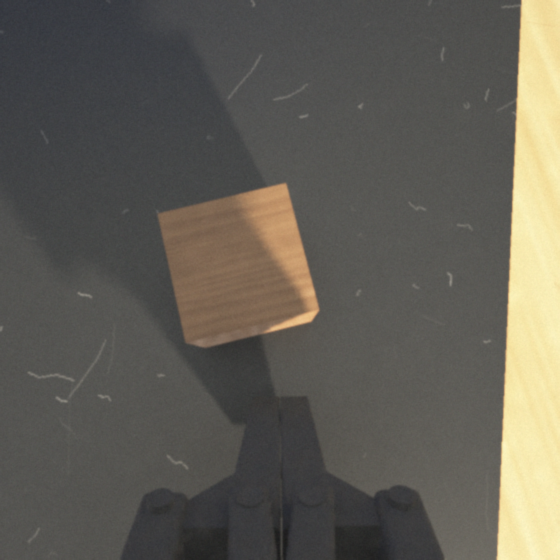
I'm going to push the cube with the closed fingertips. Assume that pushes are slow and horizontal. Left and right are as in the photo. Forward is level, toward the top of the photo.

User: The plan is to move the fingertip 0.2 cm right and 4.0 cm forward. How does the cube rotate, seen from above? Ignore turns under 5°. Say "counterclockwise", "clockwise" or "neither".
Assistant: counterclockwise

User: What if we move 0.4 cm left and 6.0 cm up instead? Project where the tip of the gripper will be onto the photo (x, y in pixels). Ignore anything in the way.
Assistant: (254, 499)

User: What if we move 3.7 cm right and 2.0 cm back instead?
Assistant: (434, 521)
